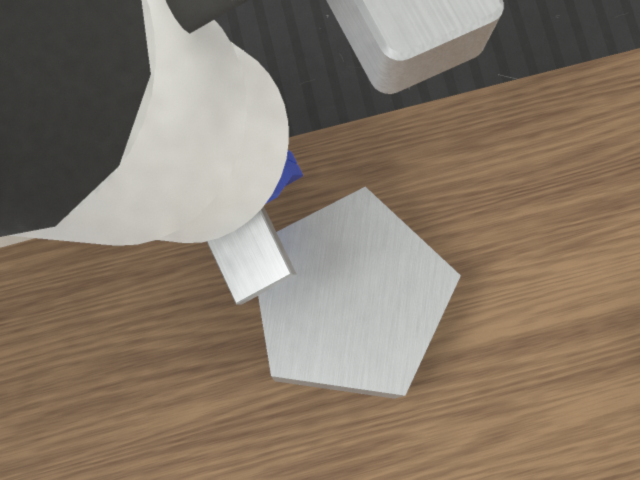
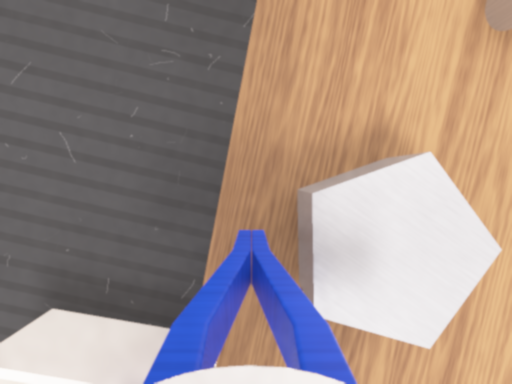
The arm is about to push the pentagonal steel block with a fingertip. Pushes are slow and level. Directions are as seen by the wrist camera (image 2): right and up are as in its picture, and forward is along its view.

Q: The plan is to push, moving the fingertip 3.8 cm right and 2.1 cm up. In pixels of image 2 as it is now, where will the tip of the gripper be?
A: (328, 204)

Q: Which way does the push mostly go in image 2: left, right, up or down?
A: right

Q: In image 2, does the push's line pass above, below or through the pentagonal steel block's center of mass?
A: Above it

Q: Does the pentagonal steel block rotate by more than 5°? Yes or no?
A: Yes

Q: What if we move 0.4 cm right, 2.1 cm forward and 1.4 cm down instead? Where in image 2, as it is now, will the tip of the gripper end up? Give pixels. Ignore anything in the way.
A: (258, 265)

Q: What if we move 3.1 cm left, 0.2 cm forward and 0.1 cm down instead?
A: (188, 247)

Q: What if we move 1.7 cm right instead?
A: (286, 246)

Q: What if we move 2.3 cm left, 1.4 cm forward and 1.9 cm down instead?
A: (208, 276)

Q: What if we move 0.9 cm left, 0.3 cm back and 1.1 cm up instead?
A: (233, 224)
